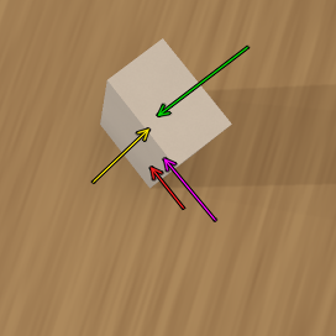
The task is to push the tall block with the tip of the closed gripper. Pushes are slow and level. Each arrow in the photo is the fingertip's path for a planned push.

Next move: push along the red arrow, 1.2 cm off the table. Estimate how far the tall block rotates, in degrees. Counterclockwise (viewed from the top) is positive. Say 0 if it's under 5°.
-15
